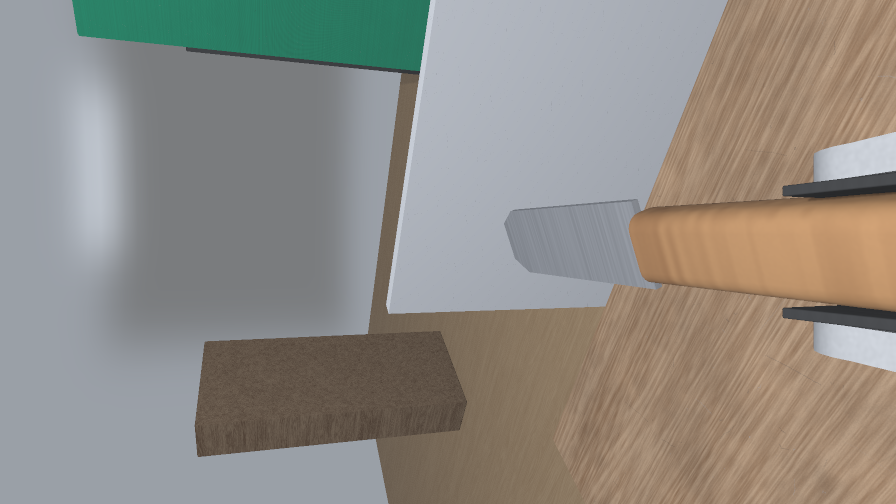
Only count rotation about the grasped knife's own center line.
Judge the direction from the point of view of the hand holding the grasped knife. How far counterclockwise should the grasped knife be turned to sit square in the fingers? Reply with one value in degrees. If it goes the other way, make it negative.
-20.1

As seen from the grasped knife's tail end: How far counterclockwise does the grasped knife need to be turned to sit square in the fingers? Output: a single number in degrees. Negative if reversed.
-20.1

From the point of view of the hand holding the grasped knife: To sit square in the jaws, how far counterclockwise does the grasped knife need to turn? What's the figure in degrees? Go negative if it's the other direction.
-20.1

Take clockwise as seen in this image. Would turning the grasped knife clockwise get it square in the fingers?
Yes
